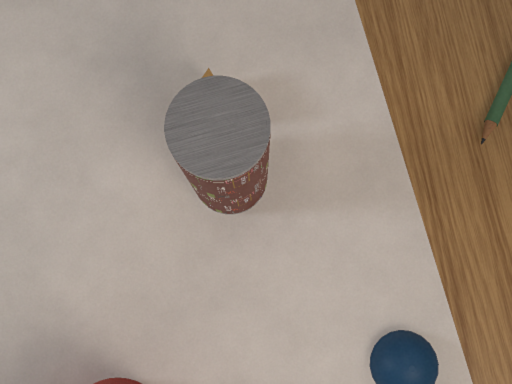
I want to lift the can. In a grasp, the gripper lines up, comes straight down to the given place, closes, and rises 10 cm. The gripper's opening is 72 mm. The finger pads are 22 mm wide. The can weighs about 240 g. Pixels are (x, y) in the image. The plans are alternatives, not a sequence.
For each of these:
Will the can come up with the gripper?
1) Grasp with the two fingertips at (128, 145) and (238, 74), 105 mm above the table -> No
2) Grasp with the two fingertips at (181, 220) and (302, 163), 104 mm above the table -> No
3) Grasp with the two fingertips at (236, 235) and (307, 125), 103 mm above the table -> No
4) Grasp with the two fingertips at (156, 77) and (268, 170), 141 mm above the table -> No
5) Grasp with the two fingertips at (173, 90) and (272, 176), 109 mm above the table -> Yes
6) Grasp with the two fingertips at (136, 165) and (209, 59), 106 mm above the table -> No
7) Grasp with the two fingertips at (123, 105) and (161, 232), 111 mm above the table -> No
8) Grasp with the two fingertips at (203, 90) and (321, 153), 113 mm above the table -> No
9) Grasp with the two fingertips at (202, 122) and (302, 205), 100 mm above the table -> No
